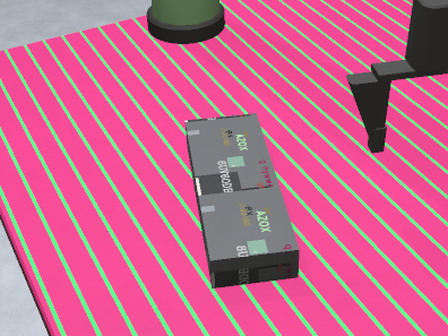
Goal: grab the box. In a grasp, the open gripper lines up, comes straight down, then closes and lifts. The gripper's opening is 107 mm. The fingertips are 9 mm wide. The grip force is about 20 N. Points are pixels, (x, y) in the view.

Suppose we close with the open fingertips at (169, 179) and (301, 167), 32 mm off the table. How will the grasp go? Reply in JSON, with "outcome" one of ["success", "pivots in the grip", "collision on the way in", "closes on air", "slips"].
{"outcome": "closes on air"}
